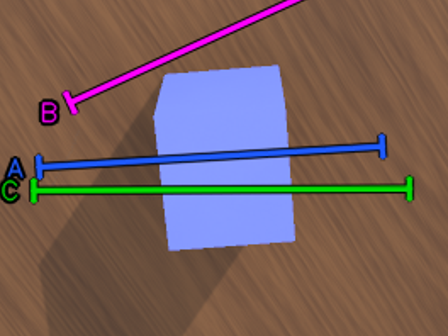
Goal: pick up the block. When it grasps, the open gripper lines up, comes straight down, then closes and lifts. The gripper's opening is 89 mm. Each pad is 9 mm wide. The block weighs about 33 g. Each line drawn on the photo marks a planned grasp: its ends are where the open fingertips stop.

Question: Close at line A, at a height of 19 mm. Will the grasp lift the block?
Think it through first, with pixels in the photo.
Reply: Open fingertips: [39, 167] and [382, 146]
Way in: clear.
The fingers overlap it by 15 mm from their tips.
Width at the pads: 31 mm
Once gripped, the pads press on it head-on.
Weight: about 33 g
Center of mass: [226, 153], 1 mm horizontally from the middle of where it's gripped
The pads can hold that.
Answer: Yes
